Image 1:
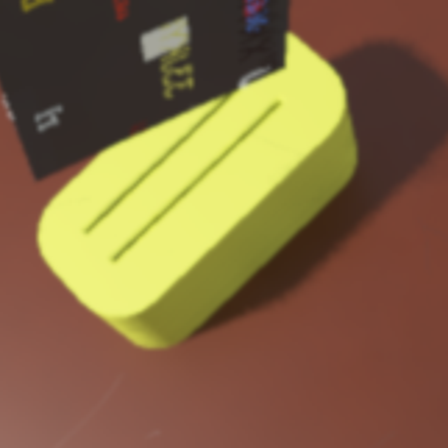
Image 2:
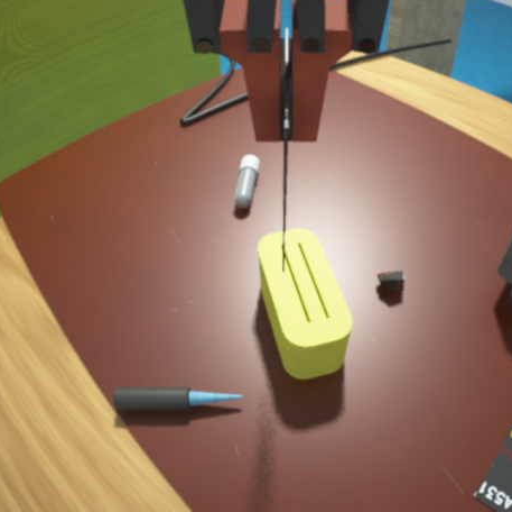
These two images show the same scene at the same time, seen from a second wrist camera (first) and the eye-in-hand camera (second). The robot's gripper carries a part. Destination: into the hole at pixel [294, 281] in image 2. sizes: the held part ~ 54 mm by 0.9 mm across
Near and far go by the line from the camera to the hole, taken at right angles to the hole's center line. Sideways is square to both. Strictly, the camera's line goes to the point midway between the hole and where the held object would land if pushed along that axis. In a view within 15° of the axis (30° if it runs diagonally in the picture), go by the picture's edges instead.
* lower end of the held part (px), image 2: (283, 221)
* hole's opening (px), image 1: (197, 179)
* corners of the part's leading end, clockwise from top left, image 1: (40, 176), (278, 68), (280, 71), (42, 180)
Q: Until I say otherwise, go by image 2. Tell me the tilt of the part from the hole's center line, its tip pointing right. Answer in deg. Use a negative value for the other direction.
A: -1
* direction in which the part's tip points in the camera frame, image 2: [-0.02, 0.52, 0.85]
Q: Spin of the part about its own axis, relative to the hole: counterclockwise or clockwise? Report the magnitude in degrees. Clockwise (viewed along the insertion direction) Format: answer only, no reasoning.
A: clockwise, 15 degrees
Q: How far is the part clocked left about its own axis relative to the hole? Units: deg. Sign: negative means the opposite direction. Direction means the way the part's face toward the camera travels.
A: 15
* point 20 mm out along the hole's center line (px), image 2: (295, 257)
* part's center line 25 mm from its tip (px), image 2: (284, 187)
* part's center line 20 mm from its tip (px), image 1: (155, 67)
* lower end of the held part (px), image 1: (162, 122)
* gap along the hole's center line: 0.0457 m
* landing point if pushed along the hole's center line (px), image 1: (209, 199)
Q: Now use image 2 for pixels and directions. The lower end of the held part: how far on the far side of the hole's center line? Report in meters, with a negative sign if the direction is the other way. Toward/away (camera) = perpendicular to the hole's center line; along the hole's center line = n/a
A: -0.0002
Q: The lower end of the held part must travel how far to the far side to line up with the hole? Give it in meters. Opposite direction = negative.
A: 0.0002
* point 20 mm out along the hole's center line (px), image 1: (178, 147)
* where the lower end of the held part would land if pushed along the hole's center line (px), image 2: (284, 281)
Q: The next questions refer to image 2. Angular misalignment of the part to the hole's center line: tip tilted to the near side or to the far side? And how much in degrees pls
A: far side, 12 degrees
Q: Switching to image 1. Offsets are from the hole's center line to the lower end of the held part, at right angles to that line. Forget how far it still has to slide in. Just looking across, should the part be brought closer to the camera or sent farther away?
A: farther away
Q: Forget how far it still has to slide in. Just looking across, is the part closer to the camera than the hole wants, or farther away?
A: closer
